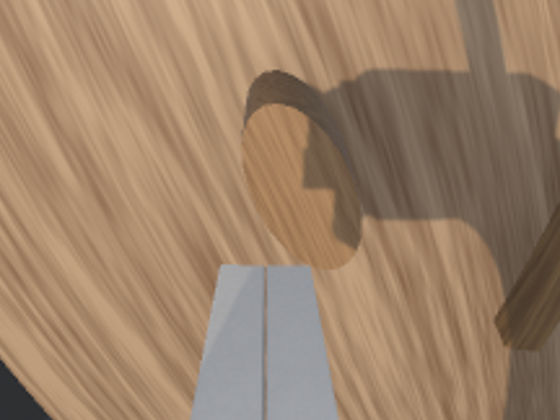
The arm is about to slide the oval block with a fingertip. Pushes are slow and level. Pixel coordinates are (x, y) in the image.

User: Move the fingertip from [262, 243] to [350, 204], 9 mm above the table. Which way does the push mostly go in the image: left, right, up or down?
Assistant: right

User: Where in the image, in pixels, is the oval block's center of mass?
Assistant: [301, 170]

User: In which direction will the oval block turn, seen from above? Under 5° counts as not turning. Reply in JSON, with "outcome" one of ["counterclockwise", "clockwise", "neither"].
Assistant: {"outcome": "counterclockwise"}
